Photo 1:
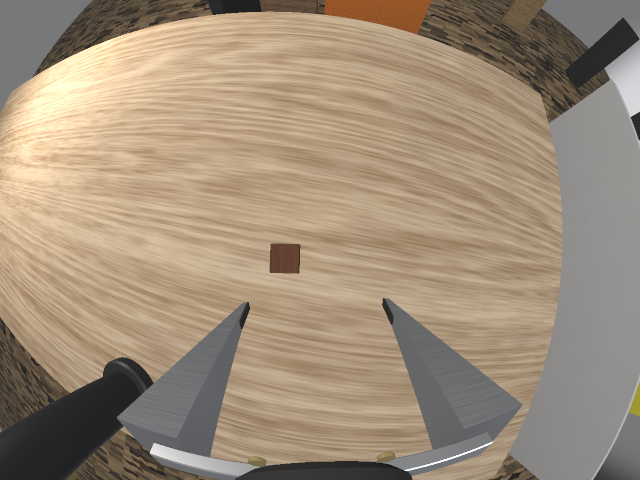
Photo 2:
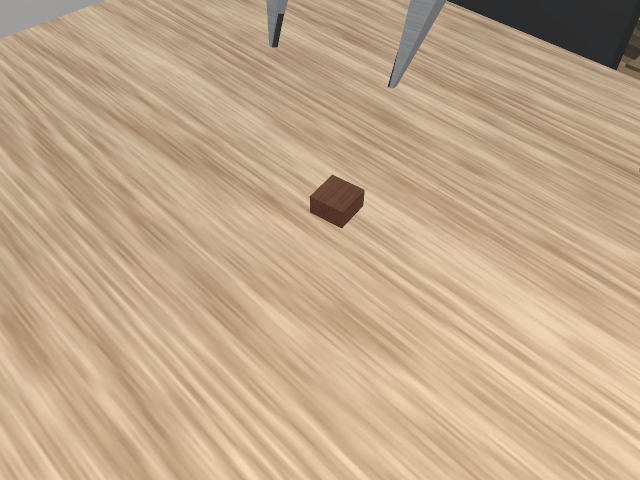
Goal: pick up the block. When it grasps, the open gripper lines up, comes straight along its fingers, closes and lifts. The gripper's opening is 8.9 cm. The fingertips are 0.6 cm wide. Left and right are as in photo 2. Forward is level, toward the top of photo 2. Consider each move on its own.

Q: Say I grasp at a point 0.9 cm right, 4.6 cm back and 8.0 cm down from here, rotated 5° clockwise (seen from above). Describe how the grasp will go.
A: It's held firmly, and lifts cleanly.

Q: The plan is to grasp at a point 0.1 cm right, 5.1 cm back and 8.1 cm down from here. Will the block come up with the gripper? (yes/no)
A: yes

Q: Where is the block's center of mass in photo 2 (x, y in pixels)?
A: (337, 201)

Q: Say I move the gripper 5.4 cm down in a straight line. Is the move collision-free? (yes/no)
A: yes

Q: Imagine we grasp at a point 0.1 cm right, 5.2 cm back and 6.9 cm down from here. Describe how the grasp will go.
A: The fingers miss it, and close on air.

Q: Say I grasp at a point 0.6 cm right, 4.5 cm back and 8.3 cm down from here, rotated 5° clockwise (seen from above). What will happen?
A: It's held firmly, and lifts cleanly.

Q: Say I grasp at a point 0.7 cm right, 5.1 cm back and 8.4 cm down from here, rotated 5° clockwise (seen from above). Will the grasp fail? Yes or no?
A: No

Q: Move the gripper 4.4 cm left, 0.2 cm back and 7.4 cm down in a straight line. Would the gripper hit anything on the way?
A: No

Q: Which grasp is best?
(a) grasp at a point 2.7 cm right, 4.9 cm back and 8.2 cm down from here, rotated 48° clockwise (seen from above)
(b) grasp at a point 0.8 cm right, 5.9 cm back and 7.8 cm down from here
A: (b)

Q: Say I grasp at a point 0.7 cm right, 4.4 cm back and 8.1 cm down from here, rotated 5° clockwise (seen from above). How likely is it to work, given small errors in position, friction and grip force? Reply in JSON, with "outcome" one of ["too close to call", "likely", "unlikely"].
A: {"outcome": "likely"}
